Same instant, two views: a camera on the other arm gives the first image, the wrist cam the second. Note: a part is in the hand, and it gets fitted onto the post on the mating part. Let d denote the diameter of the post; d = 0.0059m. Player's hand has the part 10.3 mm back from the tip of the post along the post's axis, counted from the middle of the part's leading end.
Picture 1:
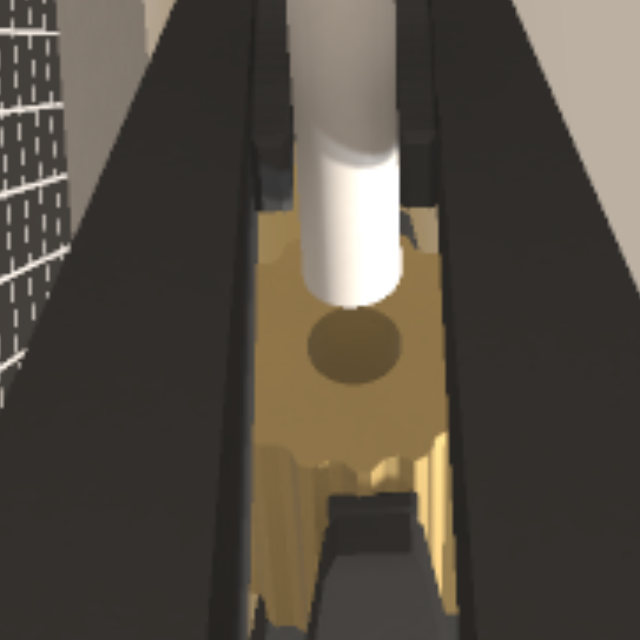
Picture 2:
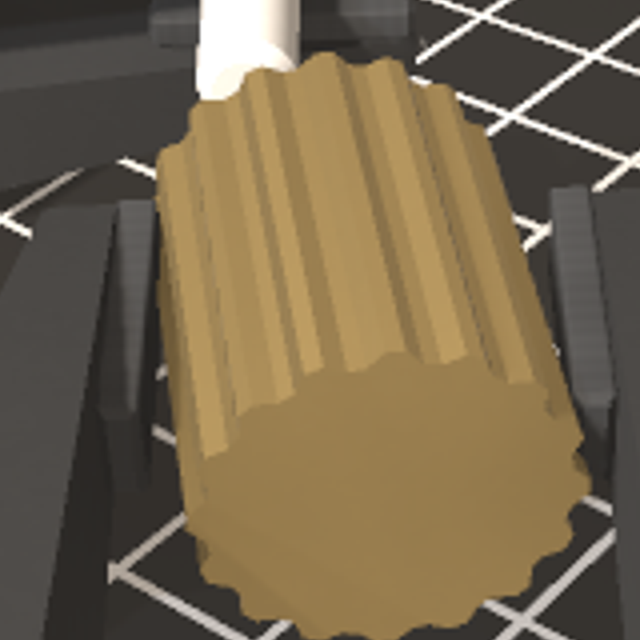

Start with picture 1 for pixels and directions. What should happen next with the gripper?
Swing the part's tail end 8 deg nearer to the camera, pivoting on its leading end. Shift the part 4.4 mm nearer to the camera. Then guide it straight on.
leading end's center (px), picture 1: [354, 344]
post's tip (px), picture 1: [352, 282]
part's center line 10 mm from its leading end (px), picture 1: [357, 429]
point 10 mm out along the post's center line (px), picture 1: [357, 393]
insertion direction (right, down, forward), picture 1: [-0.01, -0.79, -0.61]
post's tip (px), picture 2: [246, 90]
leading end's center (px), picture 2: [322, 199]
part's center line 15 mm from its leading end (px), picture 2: [363, 382]
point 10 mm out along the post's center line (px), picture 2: [241, 196]
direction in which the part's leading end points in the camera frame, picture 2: [-0.15, -0.64, 0.76]
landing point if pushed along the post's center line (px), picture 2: [323, 89]
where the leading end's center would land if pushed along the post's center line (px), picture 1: [349, 231]
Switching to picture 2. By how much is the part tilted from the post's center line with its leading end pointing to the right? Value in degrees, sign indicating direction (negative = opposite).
-8
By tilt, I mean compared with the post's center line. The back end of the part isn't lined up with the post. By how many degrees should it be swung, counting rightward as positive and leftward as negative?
-8°
